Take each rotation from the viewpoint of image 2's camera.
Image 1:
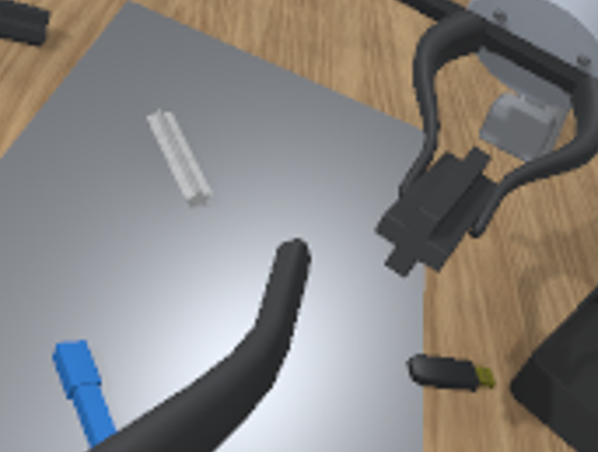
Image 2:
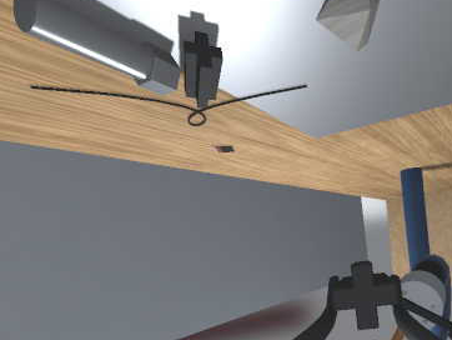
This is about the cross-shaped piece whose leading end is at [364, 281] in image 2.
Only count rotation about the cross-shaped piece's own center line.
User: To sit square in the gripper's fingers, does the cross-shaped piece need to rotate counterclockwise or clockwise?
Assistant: clockwise
